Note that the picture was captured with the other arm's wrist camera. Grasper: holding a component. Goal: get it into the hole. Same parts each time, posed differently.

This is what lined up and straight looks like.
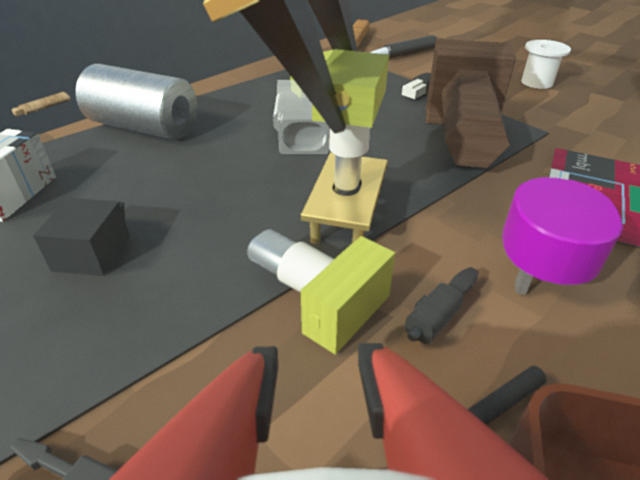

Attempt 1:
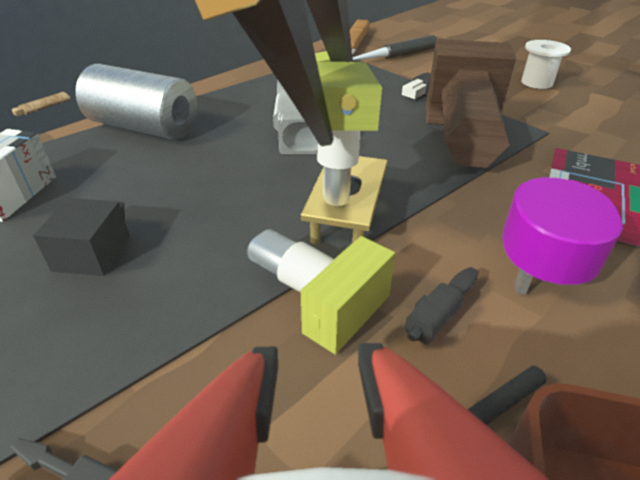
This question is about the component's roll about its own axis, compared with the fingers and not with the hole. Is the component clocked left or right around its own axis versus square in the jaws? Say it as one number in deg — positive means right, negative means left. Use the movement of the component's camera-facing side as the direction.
18.6
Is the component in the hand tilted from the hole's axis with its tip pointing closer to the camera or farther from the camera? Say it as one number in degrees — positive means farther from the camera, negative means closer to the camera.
-6.6
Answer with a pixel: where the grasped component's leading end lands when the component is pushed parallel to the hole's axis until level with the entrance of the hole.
(335, 202)

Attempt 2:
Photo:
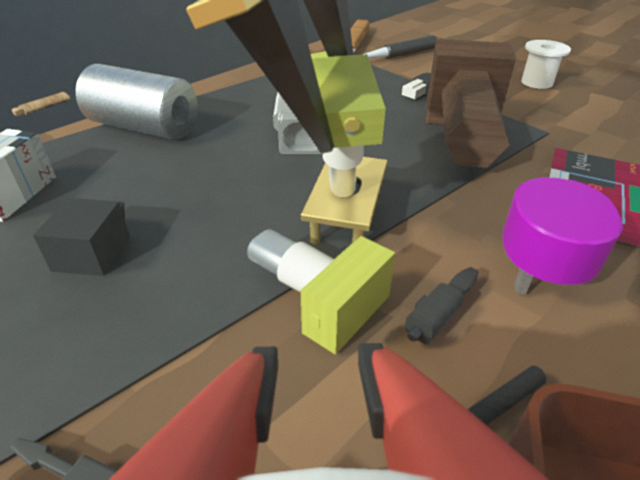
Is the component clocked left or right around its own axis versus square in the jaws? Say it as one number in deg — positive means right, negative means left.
21.9
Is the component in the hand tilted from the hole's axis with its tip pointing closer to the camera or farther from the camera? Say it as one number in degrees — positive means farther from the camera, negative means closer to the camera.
10.8
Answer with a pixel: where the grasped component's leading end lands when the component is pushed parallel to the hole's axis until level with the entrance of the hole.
(342, 189)

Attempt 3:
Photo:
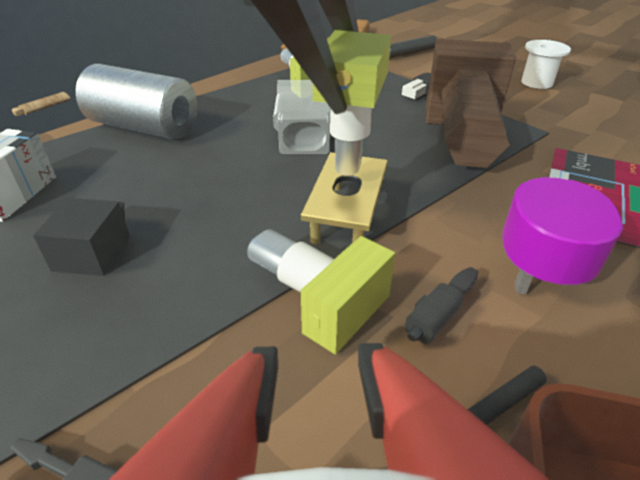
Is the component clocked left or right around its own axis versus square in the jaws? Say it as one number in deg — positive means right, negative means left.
0.0
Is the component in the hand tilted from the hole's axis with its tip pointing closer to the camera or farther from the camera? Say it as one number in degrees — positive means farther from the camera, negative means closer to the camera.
-0.1
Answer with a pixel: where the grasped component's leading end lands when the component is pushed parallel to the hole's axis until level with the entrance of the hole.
(347, 184)

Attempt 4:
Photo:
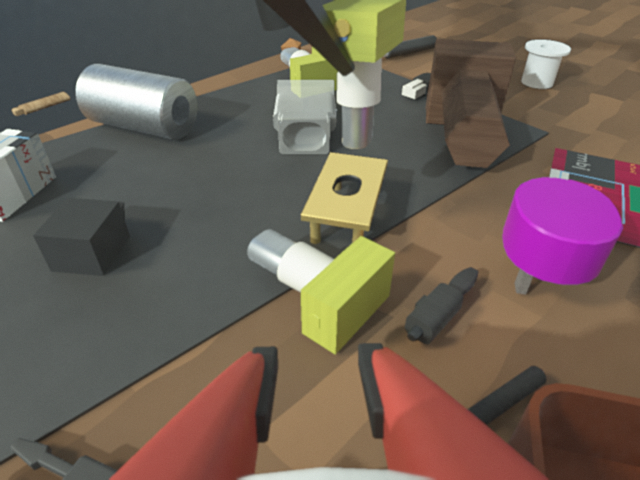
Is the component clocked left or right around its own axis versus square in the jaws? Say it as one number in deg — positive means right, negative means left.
-8.8
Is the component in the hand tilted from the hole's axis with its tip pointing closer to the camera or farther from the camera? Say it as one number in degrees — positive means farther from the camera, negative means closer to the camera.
-5.8
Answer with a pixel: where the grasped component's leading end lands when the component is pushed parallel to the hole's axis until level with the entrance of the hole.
(354, 191)
